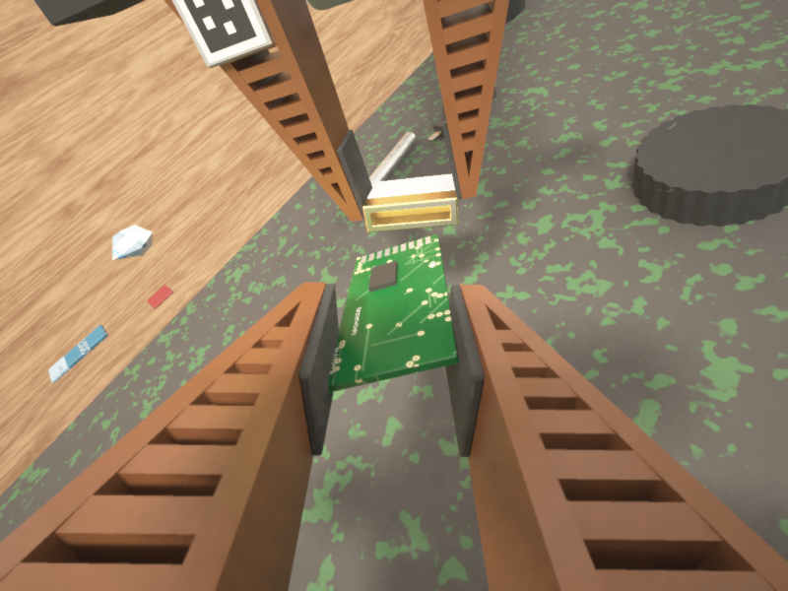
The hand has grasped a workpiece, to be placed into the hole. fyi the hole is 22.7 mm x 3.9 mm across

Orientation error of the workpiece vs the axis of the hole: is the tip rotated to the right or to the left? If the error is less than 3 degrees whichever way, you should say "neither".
left
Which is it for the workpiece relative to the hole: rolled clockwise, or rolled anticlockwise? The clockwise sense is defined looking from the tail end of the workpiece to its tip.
anticlockwise
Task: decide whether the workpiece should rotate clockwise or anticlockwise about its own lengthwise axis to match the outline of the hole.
clockwise
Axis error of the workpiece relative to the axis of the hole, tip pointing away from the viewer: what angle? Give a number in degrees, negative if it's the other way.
3
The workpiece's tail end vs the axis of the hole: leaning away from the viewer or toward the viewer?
toward
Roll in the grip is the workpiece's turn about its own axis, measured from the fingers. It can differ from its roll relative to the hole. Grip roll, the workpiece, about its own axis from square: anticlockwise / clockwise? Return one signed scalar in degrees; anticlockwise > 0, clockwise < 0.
20
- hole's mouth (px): (410, 216)
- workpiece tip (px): (397, 248)
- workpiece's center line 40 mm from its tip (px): (390, 360)
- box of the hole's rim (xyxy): [370, 206, 450, 225]
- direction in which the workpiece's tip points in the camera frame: [0.03, -0.53, 0.85]
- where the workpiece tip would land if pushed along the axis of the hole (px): (406, 215)
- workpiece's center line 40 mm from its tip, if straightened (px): (364, 365)
